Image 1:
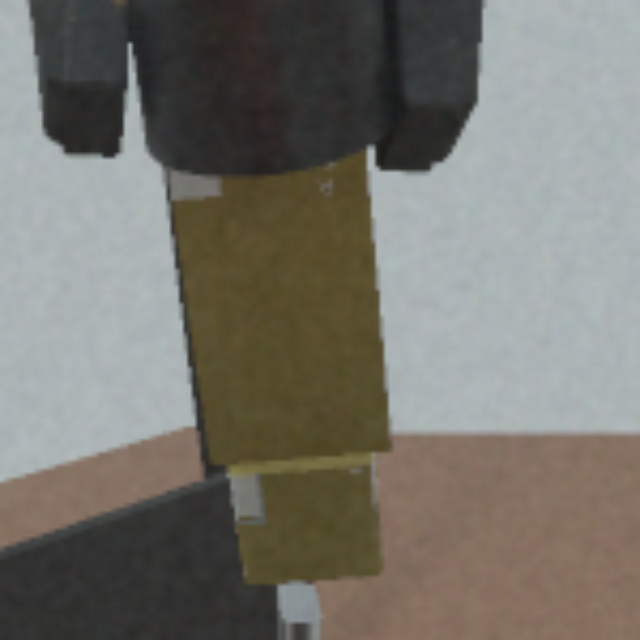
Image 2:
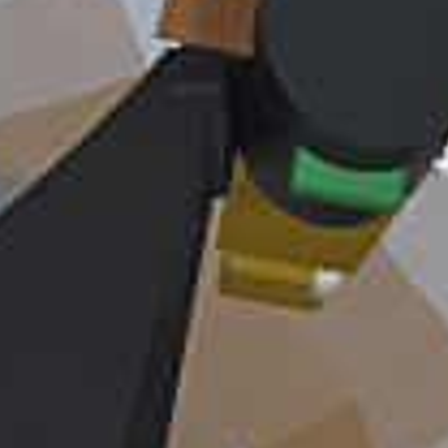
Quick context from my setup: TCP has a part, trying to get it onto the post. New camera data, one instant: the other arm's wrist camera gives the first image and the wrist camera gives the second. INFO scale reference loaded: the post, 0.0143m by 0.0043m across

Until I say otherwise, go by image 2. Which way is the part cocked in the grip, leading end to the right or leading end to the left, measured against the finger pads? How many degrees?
11 degrees left

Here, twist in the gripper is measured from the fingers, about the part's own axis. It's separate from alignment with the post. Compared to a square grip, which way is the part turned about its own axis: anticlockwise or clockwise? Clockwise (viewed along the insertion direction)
clockwise

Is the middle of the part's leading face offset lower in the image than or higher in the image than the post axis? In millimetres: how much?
6 mm lower

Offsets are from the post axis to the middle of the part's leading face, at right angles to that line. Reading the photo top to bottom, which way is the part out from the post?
Toward the bottom

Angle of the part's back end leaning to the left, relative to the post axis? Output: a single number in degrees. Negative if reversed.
-8

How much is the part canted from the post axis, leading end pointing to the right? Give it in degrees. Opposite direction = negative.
-8

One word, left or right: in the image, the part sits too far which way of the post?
left

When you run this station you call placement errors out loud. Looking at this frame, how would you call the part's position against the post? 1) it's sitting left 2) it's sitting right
1

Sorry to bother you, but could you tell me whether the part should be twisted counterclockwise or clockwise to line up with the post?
Counterclockwise

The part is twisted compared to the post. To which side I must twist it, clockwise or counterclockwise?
Counterclockwise

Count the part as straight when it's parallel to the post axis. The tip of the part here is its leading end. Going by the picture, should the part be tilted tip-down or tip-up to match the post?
tip-up

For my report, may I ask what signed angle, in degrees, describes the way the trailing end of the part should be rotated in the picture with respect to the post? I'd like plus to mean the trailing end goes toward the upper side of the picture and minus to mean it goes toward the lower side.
-18°
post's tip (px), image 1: (298,602)
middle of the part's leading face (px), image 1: (314,518)
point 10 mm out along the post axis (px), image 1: (299,515)
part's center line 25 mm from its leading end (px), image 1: (291,320)
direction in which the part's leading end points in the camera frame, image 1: [0.10, 0.93, 0.34]
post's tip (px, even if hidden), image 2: (298,189)
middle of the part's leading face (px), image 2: (280,226)
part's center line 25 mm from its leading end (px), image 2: (308,168)
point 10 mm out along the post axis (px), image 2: (299,187)
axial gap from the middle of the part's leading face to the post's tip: 8 mm
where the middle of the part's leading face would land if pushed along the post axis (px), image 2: (280,226)
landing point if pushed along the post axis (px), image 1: (314,585)

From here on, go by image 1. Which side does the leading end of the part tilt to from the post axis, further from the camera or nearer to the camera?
further

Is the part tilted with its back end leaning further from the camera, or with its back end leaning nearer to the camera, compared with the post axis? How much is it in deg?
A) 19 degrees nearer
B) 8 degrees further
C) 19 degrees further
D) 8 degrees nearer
A

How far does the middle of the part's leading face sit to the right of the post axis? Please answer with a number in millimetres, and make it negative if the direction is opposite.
+2
